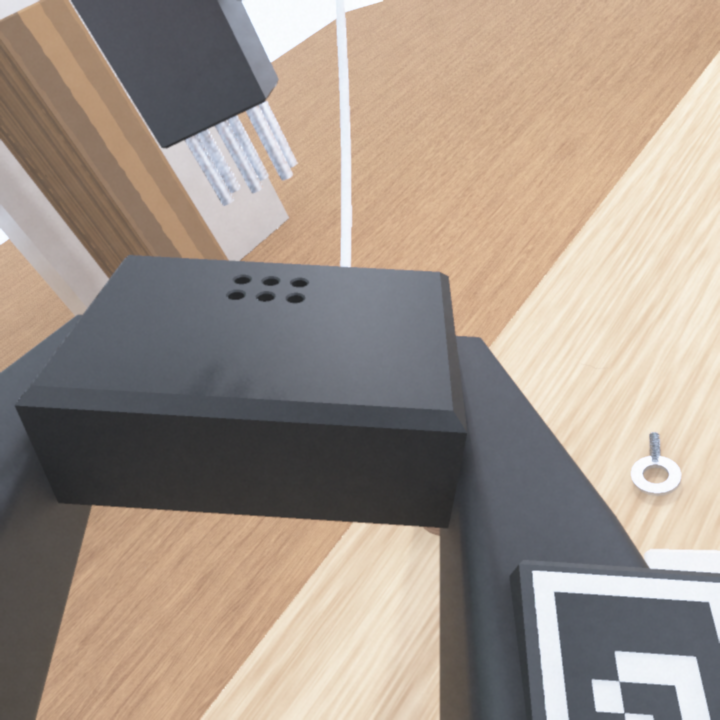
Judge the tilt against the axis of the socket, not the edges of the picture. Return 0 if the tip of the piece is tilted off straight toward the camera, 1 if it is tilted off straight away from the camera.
0

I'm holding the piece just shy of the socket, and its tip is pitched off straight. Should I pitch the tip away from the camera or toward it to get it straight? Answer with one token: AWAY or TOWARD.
AWAY

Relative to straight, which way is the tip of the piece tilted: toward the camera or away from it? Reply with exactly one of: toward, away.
toward

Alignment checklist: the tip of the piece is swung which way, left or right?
right

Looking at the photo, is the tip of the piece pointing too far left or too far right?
It's pointing too far right.

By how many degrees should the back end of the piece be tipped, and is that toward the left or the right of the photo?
24°, toward the right.
